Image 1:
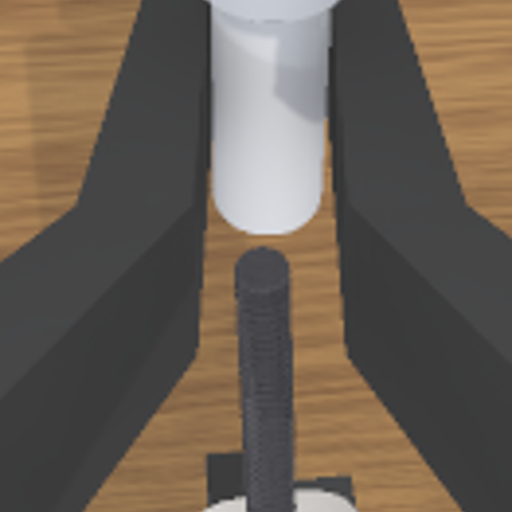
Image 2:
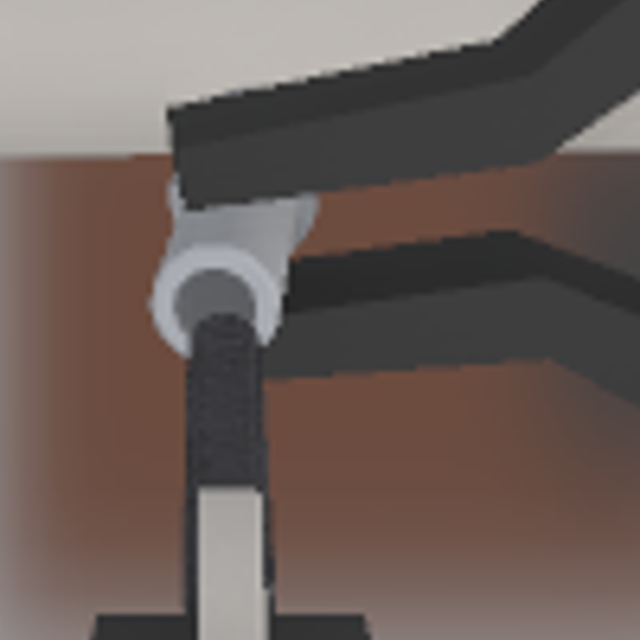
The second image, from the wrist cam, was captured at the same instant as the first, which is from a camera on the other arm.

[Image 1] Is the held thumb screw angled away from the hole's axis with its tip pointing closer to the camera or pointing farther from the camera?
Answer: farther
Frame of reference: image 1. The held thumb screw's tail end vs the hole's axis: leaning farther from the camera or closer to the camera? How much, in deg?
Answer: closer, 5 deg
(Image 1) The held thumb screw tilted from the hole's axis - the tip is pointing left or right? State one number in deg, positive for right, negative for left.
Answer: -2
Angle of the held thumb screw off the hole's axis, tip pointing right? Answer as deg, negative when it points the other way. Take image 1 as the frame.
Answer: -2
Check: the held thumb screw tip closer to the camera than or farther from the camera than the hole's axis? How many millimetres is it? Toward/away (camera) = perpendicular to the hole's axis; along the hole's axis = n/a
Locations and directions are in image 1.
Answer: closer, 1.4 mm
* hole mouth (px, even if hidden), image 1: (267, 192)
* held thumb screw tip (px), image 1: (262, 267)
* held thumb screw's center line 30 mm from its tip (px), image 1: (270, 493)
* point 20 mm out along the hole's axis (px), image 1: (264, 339)
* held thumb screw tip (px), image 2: (224, 344)
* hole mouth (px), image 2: (214, 307)
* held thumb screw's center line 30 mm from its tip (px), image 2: (228, 578)
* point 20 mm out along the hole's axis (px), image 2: (184, 426)
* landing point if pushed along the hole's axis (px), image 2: (234, 302)
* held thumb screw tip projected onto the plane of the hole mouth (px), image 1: (263, 206)
